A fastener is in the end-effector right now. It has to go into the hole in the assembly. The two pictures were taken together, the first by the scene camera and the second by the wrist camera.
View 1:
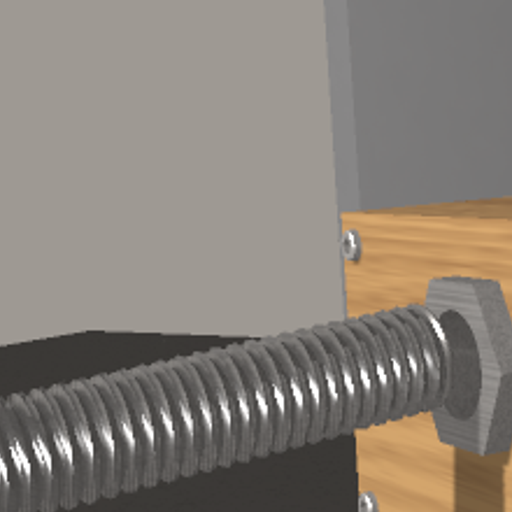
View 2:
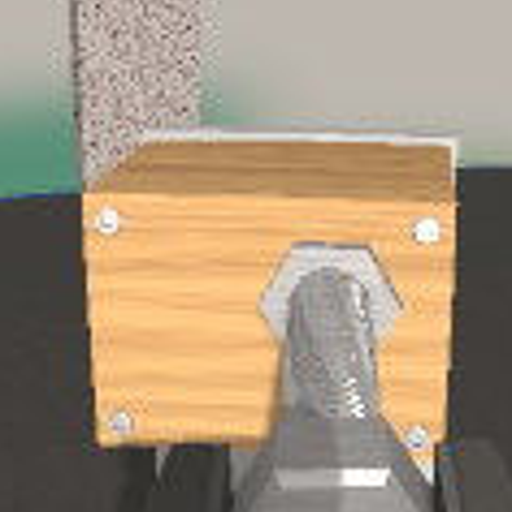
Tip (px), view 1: (427, 355)
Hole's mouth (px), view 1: (455, 365)
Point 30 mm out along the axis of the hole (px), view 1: (258, 396)
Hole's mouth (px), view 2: (329, 308)
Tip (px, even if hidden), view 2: (329, 305)
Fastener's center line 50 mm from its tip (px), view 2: (331, 433)
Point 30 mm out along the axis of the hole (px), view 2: (316, 364)
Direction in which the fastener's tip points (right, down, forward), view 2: [0.05, -0.48, 0.87]
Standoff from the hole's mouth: 5 mm
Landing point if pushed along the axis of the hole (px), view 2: (331, 298)
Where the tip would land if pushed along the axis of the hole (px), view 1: (455, 351)
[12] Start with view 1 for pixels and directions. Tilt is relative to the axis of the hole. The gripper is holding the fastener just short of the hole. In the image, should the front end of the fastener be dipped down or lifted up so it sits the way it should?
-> down
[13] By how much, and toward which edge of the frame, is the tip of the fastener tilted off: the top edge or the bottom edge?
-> 5° toward the top edge
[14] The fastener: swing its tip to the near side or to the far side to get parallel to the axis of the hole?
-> Near side
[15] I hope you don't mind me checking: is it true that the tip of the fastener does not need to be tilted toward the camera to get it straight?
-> No
